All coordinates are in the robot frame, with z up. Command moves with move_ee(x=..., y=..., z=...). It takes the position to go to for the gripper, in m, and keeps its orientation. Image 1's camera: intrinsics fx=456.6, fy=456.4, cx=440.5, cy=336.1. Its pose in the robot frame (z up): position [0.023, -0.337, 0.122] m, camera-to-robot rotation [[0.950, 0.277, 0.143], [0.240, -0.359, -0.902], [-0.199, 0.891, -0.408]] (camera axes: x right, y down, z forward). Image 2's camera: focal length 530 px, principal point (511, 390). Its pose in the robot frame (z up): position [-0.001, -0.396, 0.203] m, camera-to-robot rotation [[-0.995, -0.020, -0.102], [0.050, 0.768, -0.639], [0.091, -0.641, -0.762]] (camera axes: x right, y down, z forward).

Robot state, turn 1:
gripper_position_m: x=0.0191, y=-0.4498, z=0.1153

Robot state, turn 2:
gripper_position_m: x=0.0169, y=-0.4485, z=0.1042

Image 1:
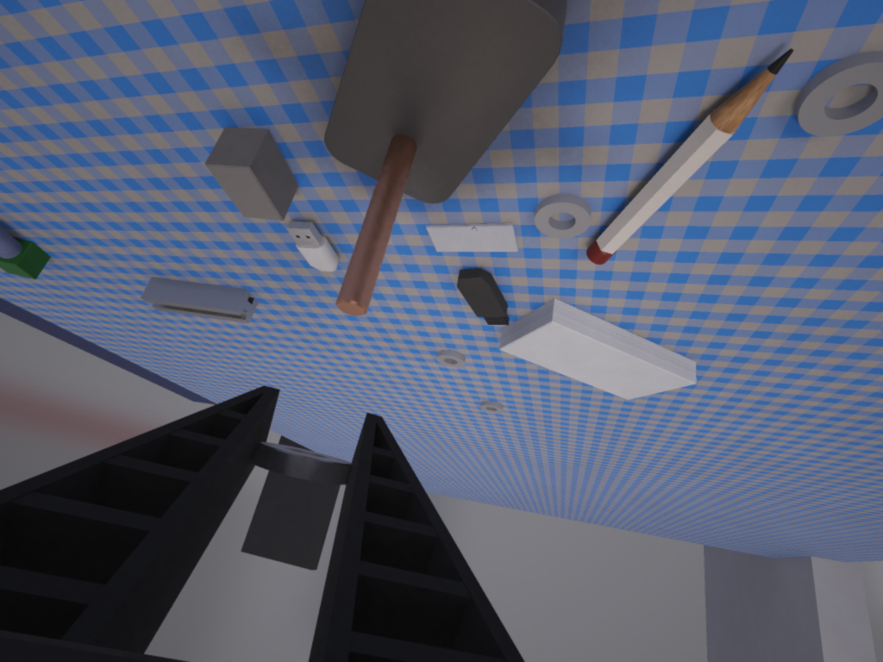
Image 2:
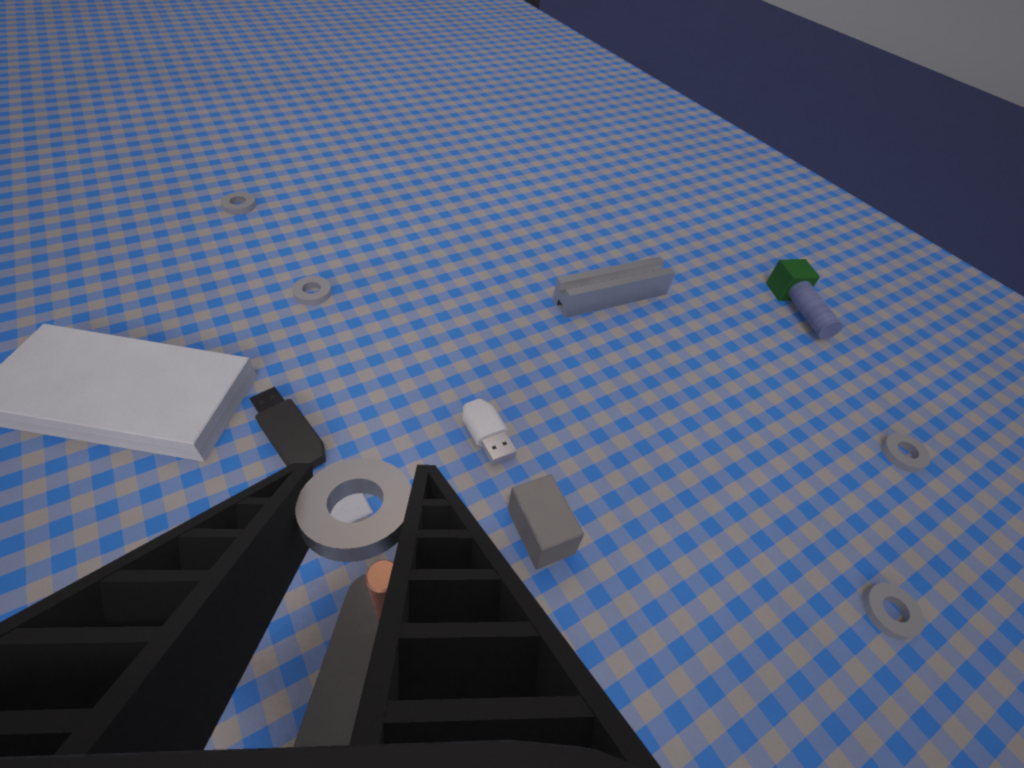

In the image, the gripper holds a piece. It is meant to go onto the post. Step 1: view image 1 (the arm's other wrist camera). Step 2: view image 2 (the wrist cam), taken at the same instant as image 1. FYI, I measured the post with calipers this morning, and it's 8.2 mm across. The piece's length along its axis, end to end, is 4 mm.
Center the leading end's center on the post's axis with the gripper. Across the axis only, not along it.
move_ee(x=0.0162, y=-0.4512, z=0.1042)

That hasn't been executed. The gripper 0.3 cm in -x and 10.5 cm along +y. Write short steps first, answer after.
Now at x=0.0169, y=-0.4485, z=0.1042
Move by x=-0.0030, y=0.1050, z=0.0000
x: 0.0169 - 0.0030 = 0.0139
y: -0.4485 + 0.1050 = -0.3435
z: 0.1042 + 0.0000 = 0.1042
Final answer: move_ee(x=0.0139, y=-0.3435, z=0.1042)

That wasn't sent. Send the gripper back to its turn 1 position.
move_ee(x=0.0191, y=-0.4498, z=0.1153)
